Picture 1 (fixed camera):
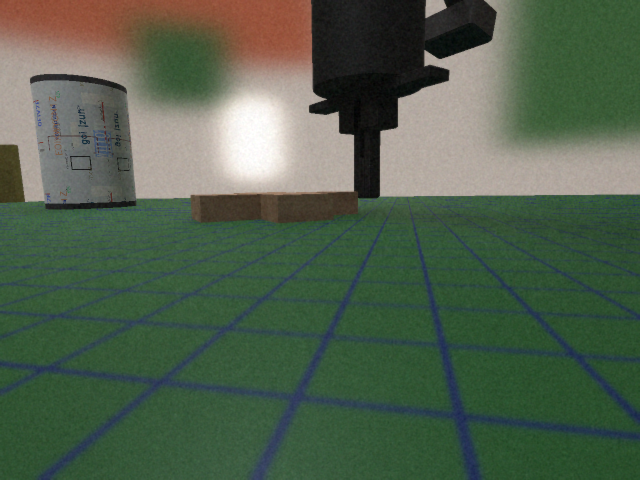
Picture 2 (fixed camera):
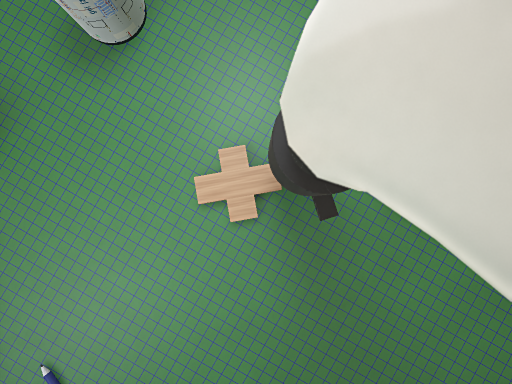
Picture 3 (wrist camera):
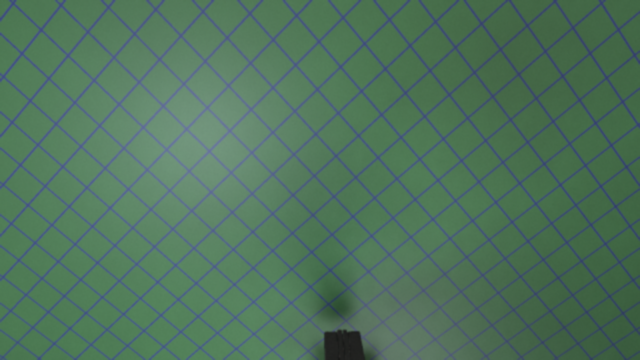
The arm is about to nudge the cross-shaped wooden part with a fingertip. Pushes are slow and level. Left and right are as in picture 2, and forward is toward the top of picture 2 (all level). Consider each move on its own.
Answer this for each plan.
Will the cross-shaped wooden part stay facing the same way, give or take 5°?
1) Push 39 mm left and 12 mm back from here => Yes.
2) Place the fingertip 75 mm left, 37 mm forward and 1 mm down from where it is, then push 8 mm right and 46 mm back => Yes.
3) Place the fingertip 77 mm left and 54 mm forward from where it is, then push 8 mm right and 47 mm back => Yes.
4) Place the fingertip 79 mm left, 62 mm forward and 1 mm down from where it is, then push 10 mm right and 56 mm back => Yes.
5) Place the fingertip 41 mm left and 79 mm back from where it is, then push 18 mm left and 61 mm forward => No.
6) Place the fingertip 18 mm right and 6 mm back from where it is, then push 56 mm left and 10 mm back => Yes.
